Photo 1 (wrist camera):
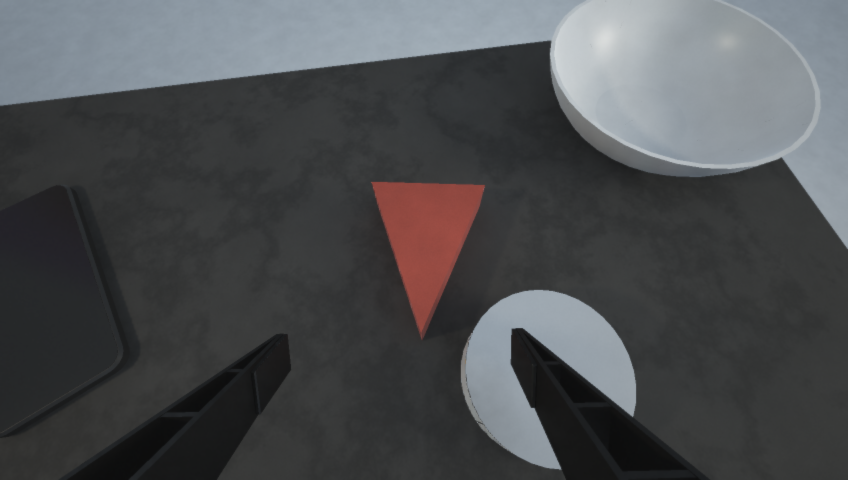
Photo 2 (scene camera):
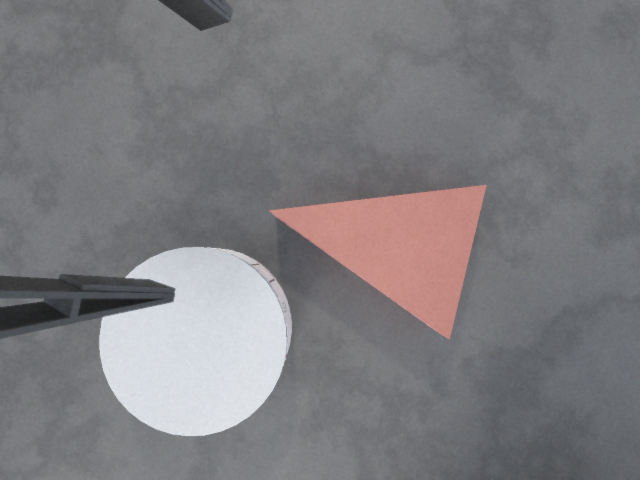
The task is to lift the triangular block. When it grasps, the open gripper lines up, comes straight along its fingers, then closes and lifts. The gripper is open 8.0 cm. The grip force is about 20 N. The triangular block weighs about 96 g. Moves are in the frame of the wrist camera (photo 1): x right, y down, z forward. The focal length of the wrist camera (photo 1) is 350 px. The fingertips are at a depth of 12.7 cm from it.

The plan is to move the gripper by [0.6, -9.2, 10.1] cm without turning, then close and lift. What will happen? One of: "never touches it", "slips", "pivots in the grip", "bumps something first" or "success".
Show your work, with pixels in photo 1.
Open fingertips: [359, 160] and [482, 156]
Their height above the table: 4.1 cm
Way in: clear.
Between the pads: nothing. They close 1.4 cm to the side of it.
Answer: never touches it

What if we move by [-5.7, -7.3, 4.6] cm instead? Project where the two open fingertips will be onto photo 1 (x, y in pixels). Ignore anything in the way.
[209, 173] and [371, 169]

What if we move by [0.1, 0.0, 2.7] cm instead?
[315, 331] and [497, 327]

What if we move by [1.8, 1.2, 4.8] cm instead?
[362, 344] and [523, 340]

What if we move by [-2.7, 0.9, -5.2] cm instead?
[71, 472] and [443, 463]

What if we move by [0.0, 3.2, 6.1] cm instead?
[333, 376] and [482, 372]

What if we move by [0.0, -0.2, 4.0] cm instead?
[322, 320] and [489, 316]

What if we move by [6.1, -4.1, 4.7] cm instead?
[448, 238] and [609, 234]

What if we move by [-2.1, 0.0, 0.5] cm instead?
[238, 347] and [451, 342]
